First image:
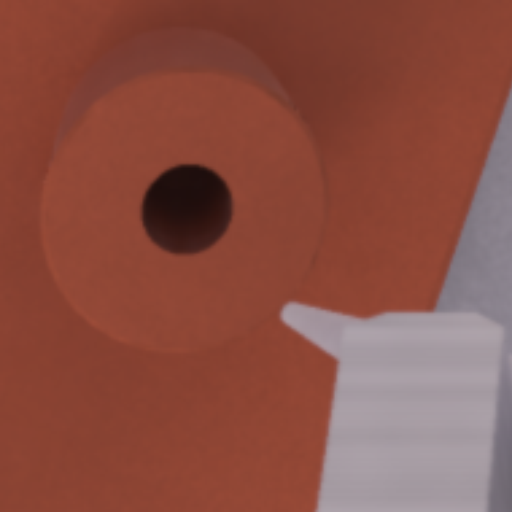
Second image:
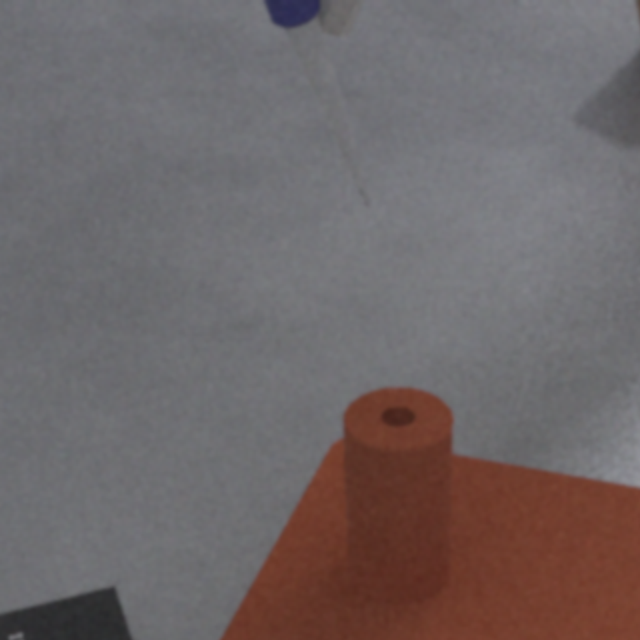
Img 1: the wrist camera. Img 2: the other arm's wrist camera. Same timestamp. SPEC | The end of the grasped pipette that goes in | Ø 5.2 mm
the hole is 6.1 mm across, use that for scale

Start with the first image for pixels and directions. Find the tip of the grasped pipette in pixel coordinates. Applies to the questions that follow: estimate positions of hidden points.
(291, 313)
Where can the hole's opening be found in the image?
(187, 209)
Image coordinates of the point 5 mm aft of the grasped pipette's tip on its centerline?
(330, 330)
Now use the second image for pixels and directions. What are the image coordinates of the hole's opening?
(398, 416)
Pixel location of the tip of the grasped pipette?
(369, 206)
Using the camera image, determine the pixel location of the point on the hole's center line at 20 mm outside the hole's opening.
(397, 317)
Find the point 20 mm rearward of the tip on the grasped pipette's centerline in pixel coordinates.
(325, 88)
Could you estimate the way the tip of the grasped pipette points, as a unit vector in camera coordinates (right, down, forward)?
[0.28, 0.73, 0.62]
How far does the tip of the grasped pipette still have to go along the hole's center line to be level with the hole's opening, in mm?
41 mm
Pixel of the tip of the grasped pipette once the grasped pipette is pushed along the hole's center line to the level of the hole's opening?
(374, 420)
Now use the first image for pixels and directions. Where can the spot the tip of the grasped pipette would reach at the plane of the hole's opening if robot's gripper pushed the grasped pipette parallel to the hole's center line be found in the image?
(248, 192)
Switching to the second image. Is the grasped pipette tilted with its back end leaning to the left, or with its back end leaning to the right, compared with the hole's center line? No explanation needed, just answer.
Left
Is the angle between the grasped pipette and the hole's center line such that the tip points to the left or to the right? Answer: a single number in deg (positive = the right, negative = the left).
17
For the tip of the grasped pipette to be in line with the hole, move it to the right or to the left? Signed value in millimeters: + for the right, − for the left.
4
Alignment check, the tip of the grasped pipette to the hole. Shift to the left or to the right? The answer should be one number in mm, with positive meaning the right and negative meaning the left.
4
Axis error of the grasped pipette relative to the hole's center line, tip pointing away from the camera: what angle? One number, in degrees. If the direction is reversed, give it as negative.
1
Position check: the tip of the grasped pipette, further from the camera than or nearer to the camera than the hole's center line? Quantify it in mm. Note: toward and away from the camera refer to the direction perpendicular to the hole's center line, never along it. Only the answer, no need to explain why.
Nearer, 1 mm
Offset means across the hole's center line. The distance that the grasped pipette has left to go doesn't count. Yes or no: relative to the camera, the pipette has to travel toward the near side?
No
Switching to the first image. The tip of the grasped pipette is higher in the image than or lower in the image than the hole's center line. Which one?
Higher
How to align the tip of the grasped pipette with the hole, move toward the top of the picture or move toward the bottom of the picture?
Down
